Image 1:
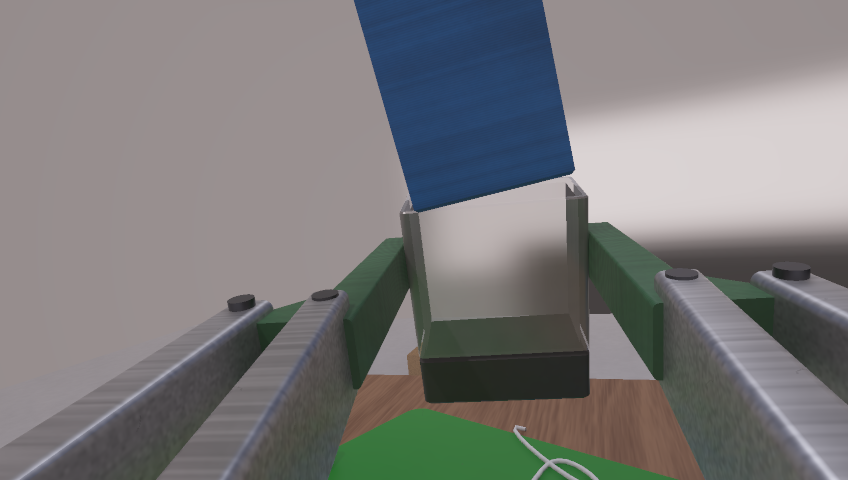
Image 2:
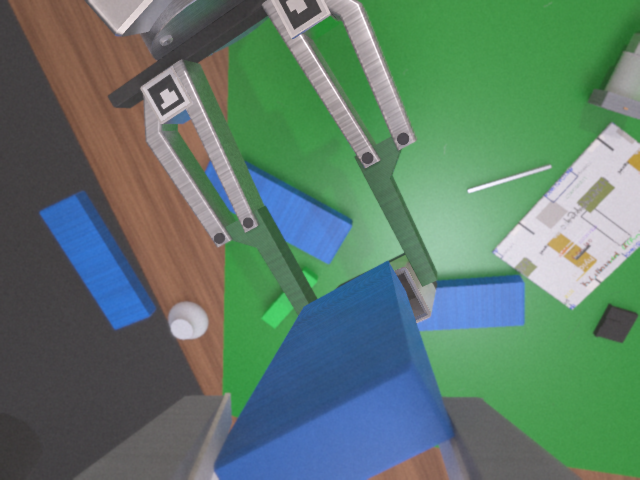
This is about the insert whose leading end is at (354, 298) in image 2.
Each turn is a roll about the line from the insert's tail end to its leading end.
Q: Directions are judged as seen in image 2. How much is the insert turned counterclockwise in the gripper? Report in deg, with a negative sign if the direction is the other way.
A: 29

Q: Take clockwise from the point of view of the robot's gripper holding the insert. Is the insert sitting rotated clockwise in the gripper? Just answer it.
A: No

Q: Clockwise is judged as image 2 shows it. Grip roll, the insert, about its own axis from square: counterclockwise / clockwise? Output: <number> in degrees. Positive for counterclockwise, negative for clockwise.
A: 29
